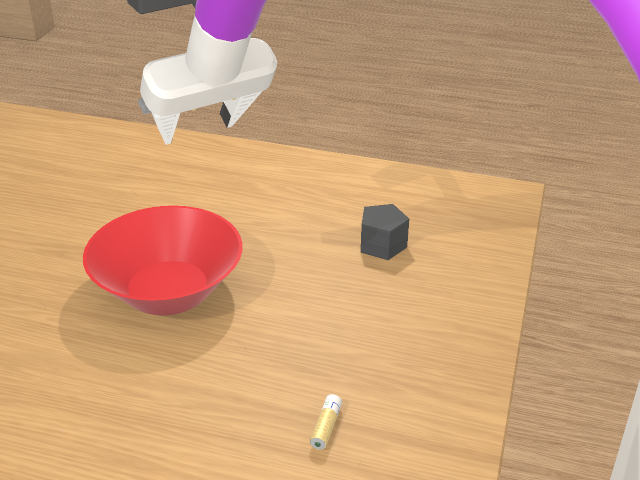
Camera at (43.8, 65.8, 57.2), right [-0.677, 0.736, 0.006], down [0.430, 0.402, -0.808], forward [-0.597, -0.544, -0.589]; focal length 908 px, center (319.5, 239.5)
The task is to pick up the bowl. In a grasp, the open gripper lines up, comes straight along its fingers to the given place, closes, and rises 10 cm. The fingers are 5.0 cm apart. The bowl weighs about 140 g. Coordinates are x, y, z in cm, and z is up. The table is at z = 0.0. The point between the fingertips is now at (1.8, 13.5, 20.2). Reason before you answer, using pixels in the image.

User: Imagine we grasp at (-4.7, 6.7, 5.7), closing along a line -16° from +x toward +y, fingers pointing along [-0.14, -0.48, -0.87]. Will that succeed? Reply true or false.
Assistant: Open fingertips: (187, 216) and (232, 202)
Their height above the table: 5.7 cm
Way in: clear.
Between the pads: nothing. They close 0.7 cm short of it.
Answer: false
